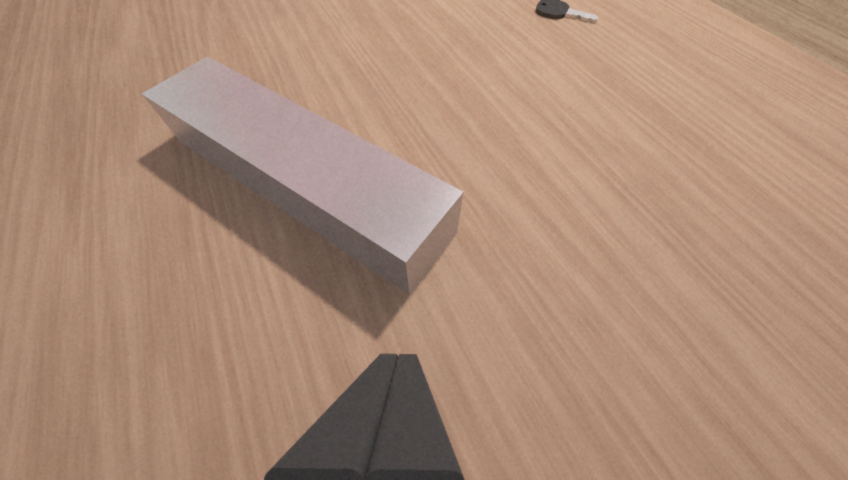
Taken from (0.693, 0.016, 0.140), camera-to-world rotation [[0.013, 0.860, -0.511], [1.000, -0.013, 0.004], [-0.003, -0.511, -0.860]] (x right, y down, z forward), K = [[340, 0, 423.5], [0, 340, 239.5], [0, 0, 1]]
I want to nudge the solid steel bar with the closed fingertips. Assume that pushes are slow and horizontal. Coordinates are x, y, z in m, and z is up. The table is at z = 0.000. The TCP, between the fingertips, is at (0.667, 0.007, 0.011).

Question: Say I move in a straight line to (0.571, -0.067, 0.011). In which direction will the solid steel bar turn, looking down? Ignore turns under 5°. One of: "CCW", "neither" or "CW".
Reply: neither

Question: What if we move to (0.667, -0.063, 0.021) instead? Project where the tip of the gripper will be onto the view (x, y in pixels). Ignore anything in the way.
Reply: (191, 356)

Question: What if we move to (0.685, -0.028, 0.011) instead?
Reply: (294, 415)
